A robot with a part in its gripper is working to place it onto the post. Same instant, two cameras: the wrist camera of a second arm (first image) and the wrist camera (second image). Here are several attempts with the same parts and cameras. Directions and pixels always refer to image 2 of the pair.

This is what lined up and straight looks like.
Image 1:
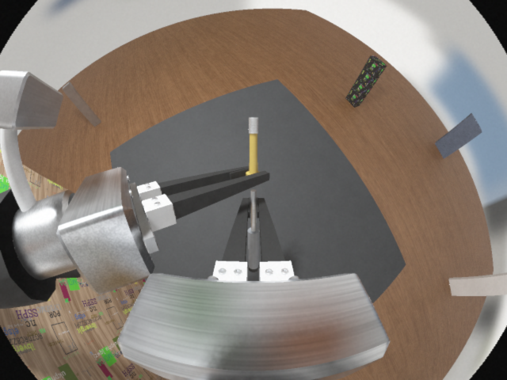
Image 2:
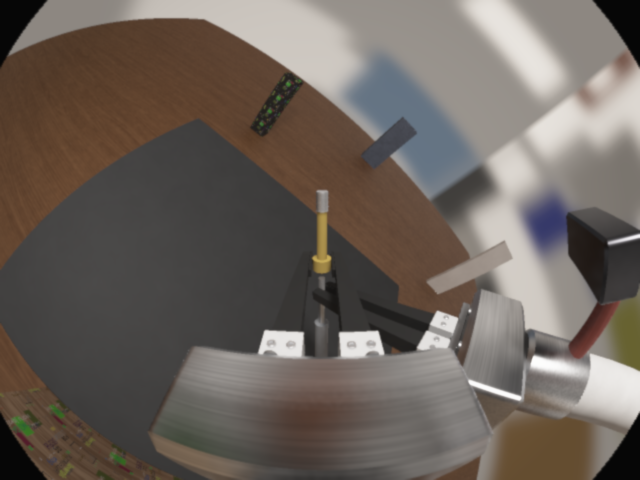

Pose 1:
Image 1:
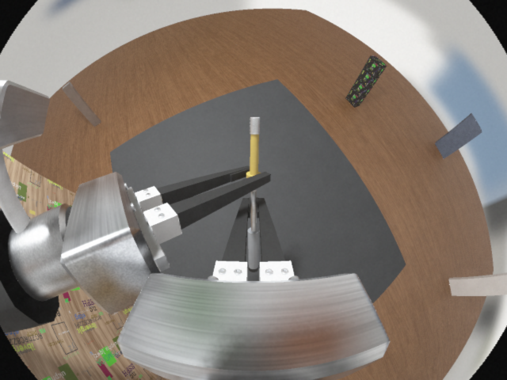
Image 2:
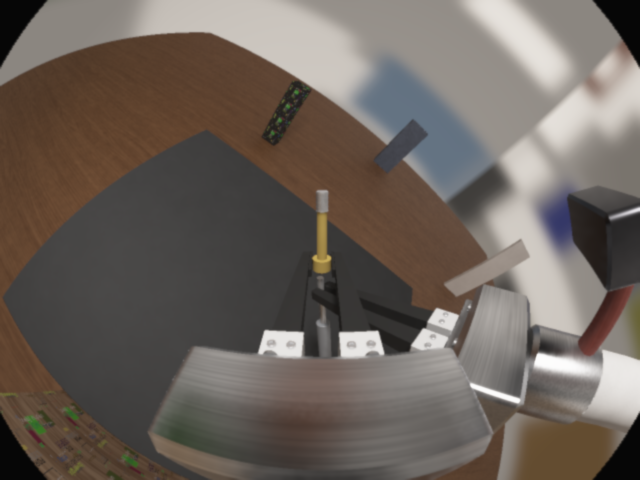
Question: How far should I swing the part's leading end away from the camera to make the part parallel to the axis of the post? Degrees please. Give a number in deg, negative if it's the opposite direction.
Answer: -2
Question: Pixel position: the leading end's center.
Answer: (321, 269)
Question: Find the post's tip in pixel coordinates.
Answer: (320, 277)
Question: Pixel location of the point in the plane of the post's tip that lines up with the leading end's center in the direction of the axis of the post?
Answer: (322, 278)

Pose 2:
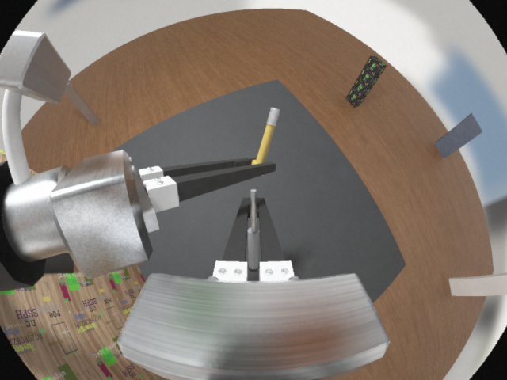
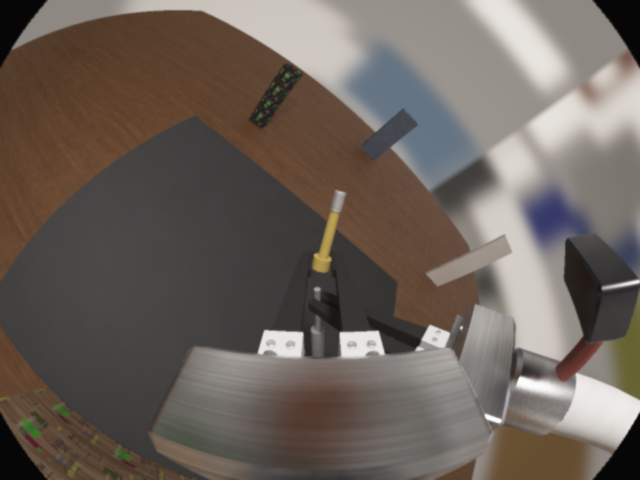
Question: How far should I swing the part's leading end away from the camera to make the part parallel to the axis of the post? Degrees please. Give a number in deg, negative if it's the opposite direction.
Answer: 7
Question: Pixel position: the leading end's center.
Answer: (320, 268)
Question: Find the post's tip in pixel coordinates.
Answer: (317, 289)
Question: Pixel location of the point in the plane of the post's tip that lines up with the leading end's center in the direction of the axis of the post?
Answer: (320, 287)

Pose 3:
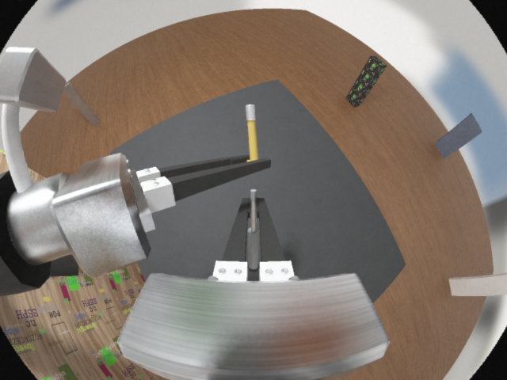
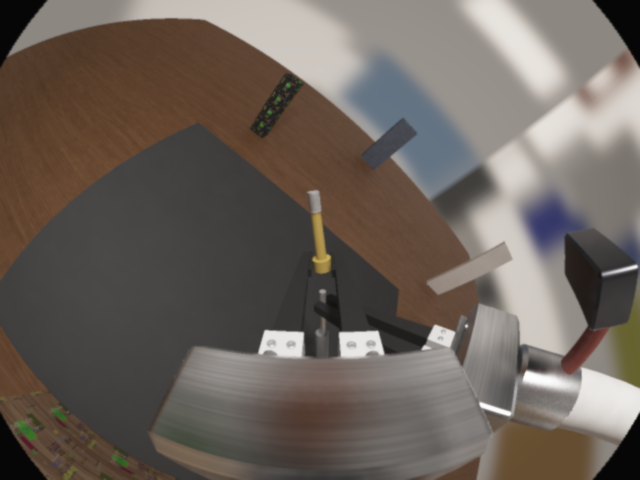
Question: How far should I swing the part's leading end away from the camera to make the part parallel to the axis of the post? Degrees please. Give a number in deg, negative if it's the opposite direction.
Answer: 0
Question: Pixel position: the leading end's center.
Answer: (322, 269)
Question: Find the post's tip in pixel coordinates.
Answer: (322, 291)
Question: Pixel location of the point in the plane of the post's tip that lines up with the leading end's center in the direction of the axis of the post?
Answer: (322, 289)

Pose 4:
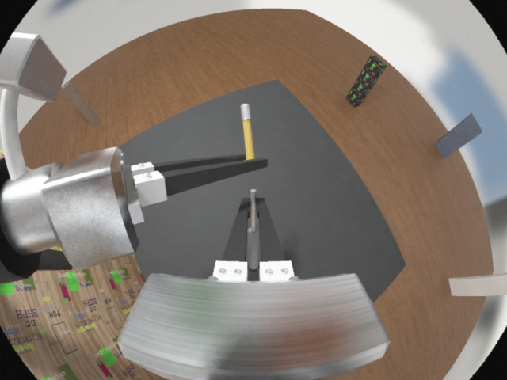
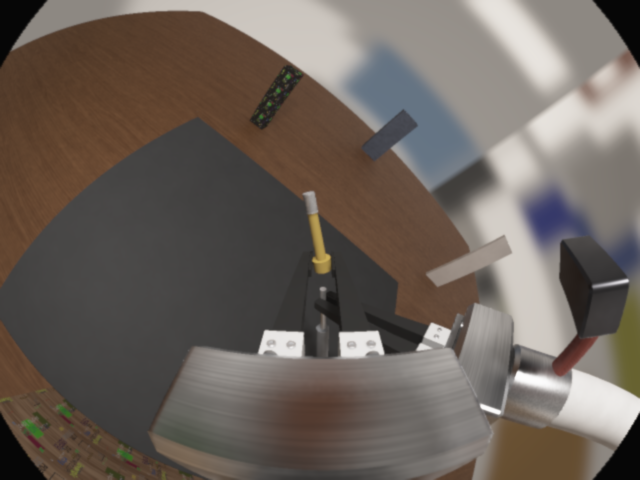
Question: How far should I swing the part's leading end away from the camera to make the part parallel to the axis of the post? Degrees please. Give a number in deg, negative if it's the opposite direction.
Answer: 1
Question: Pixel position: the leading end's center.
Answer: (323, 269)
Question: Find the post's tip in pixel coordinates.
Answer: (323, 288)
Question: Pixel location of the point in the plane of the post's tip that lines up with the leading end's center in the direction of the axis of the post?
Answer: (323, 290)

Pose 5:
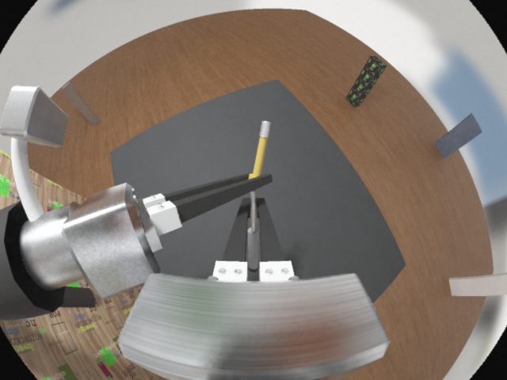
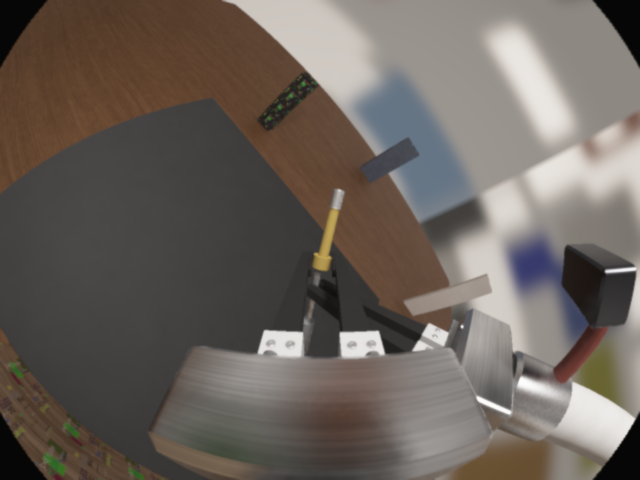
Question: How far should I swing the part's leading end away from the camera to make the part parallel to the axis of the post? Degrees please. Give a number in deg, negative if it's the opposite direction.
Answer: 11
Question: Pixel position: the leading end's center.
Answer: (320, 267)
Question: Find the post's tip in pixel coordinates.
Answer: (317, 274)
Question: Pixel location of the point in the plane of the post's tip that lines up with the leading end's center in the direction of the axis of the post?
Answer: (318, 273)
